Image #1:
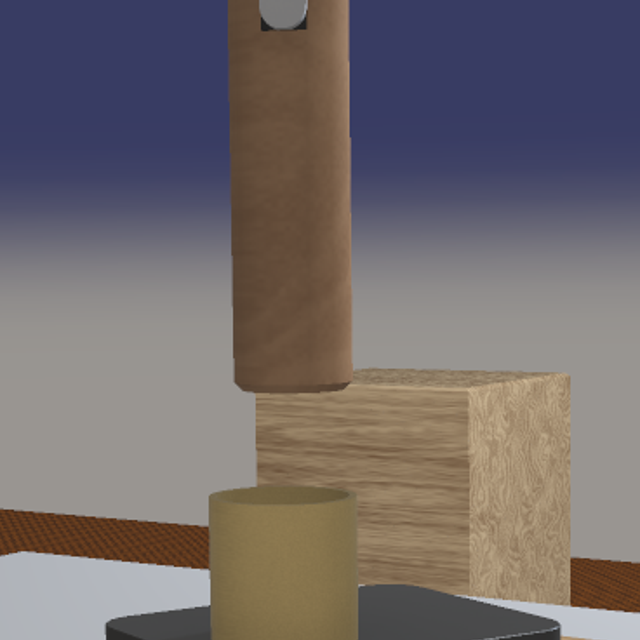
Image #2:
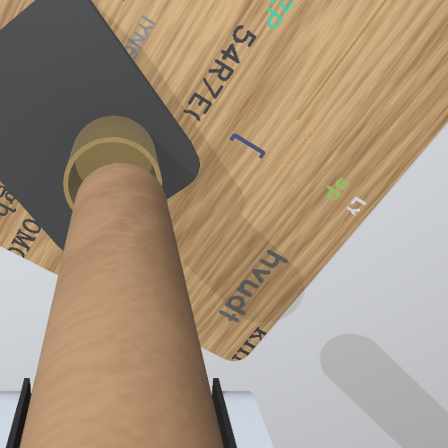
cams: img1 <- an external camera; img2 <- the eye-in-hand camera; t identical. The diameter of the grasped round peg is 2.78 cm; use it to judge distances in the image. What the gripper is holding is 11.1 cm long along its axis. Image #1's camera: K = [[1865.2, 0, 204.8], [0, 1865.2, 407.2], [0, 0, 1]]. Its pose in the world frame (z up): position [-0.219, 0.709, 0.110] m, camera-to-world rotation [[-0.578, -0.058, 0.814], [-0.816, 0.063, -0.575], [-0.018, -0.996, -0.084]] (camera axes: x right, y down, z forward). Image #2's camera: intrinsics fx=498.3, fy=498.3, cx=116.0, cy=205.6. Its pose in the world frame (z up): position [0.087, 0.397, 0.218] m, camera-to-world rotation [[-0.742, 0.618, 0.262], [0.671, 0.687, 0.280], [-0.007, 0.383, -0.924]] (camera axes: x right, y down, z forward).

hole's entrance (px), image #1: (282, 495)
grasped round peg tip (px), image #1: (293, 389)
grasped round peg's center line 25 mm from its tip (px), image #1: (291, 282)
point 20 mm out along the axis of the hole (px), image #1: (281, 411)
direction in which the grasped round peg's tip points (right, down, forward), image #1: [0.02, 1.00, 0.08]
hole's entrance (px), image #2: (112, 185)
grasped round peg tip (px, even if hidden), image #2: (120, 204)
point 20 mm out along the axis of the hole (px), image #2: (111, 207)
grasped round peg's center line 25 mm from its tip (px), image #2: (120, 240)
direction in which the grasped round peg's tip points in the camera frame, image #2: [0.01, -0.38, 0.92]
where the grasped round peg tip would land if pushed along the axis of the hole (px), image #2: (120, 177)
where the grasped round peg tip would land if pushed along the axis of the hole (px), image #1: (294, 496)

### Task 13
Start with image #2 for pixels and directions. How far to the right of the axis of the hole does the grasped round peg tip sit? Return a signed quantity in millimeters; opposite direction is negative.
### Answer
2.8

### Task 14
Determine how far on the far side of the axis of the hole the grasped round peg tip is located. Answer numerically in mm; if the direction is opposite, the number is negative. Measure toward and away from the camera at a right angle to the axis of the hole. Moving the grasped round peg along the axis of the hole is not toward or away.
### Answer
-3.2

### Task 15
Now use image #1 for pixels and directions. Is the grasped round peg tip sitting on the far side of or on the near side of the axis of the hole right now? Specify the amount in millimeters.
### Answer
3.1 mm to the near side

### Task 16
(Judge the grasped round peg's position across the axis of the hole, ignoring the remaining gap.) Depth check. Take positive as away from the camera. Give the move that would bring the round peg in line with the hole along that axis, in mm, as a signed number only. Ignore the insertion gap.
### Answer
+3.1
